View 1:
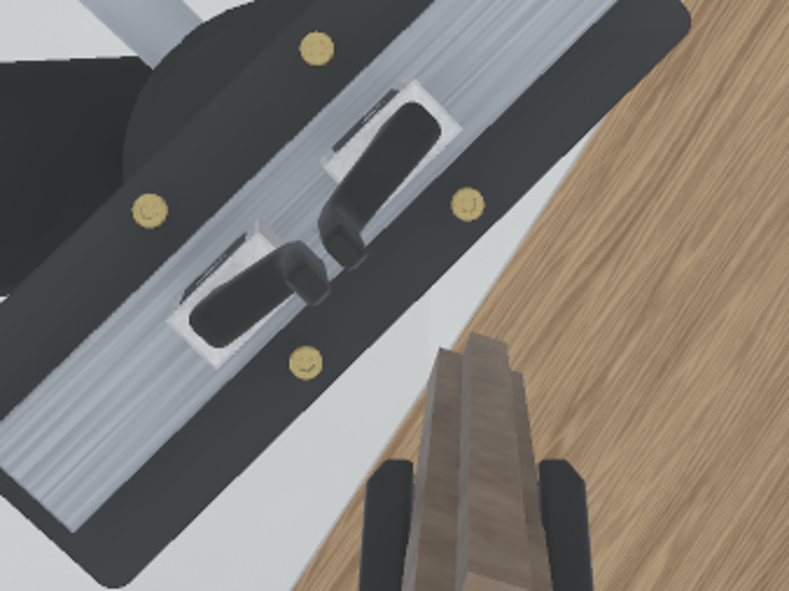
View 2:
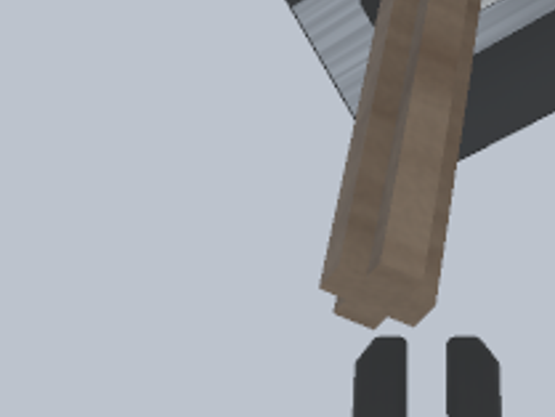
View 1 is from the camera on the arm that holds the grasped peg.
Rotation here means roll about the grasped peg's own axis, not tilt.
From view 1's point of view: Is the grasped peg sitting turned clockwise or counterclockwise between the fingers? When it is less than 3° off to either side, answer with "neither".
Clockwise

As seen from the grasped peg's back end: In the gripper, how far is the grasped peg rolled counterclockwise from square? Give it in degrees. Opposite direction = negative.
-18
